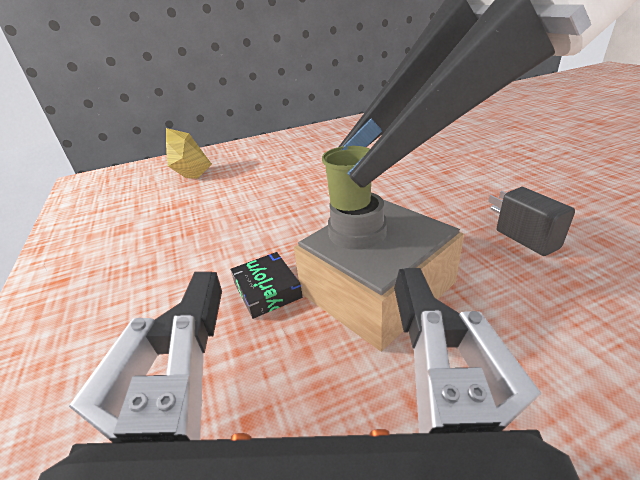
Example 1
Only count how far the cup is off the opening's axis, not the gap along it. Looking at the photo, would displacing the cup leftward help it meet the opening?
No
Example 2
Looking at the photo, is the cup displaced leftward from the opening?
Yes
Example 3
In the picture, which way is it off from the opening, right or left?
left
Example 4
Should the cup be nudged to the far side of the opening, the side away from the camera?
No
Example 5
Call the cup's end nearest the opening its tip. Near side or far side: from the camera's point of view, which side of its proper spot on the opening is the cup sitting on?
Far side
